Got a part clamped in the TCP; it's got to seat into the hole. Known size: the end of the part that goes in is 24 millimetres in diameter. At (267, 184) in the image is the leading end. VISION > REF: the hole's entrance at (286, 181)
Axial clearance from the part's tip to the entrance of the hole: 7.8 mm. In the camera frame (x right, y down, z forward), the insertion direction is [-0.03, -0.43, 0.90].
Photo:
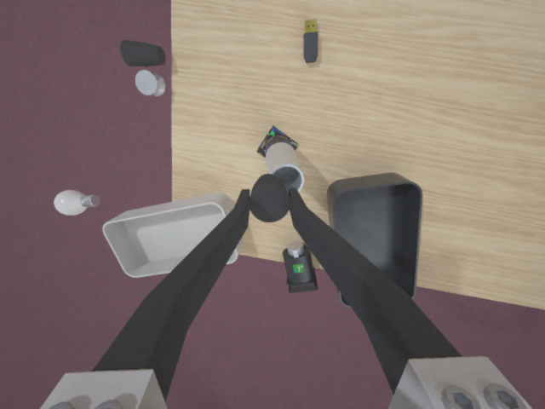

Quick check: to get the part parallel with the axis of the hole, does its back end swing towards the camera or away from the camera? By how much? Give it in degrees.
Away, 3°
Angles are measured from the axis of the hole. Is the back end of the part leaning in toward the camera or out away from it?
toward
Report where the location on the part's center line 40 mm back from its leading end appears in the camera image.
(269, 203)
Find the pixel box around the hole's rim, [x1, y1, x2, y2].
[271, 166, 301, 195]
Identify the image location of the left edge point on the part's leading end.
(256, 186)
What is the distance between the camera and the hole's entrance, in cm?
18.6 cm
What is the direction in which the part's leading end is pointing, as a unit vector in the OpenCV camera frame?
[-0.05, -0.37, 0.93]
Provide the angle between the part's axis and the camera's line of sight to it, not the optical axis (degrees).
17°
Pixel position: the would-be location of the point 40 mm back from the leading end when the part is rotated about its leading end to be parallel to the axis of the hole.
(268, 207)
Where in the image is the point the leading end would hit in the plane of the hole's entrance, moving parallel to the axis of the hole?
(267, 181)
